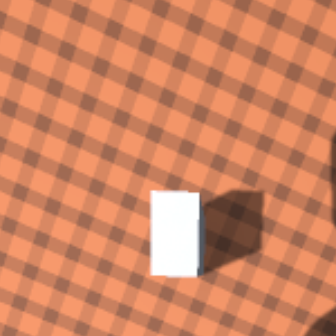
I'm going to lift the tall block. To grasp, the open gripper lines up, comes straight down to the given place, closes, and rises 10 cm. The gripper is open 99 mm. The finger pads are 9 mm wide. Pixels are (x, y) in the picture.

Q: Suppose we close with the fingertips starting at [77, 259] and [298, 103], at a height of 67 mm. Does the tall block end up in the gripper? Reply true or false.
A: false
